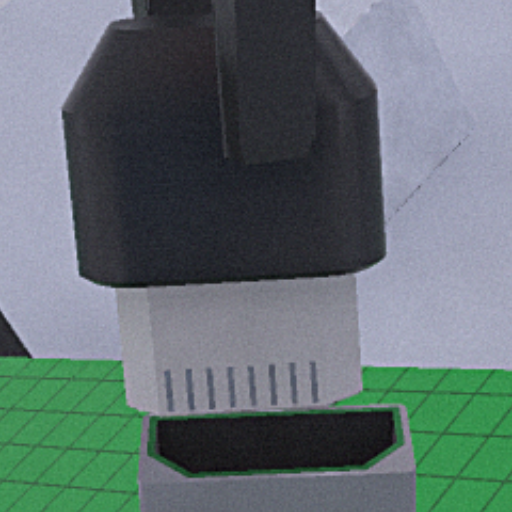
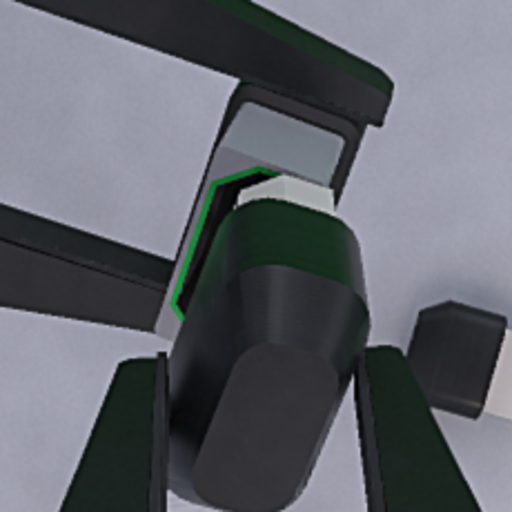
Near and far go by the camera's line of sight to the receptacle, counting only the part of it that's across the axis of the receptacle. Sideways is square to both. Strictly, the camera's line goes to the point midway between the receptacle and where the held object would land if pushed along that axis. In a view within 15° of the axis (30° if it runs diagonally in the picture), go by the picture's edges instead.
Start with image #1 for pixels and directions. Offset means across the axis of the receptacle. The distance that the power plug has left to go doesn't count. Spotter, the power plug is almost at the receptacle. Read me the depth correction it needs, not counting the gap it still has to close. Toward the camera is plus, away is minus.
+2.0 mm
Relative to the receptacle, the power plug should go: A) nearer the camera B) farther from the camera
A
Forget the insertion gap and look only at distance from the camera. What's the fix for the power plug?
Move it toward the camera.
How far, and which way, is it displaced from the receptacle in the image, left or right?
2.4 mm left
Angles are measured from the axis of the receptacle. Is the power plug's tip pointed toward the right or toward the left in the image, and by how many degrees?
Toward the right, 2°
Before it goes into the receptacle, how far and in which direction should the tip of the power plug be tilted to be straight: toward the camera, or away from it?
12° away from the camera
